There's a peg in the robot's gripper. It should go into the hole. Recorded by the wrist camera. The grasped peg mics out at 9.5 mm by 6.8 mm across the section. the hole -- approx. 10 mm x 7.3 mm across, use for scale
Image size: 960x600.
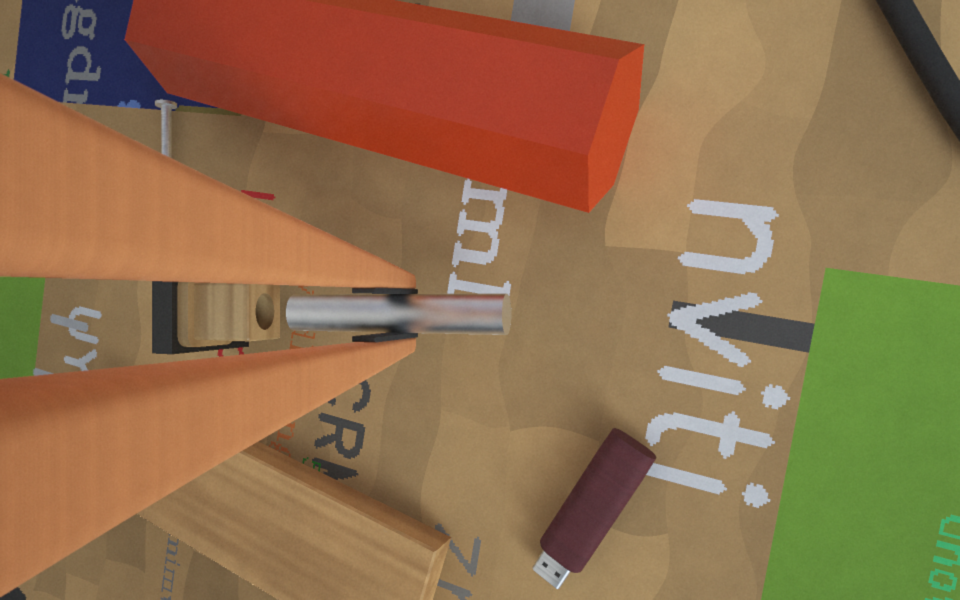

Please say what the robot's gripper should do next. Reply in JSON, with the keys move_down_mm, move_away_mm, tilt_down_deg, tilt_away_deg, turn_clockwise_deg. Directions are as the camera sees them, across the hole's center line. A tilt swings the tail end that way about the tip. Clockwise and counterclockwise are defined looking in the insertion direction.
{"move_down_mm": -0.2, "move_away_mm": 0.0, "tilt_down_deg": 0, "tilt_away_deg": 0, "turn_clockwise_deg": 0}
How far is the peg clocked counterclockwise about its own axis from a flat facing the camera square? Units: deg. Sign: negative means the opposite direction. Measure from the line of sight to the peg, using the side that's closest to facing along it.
1.4
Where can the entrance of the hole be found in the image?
(265,311)
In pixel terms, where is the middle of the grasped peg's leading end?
(294,312)
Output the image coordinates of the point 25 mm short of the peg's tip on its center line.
(377,313)
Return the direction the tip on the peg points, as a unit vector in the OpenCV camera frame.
[-0.93, 0.00, 0.36]
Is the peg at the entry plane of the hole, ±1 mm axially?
No
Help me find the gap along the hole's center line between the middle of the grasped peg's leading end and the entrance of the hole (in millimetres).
9.7
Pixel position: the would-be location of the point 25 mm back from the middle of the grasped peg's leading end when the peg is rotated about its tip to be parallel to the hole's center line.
(377,313)
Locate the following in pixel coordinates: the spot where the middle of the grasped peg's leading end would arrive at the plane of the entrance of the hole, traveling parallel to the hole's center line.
(265,312)
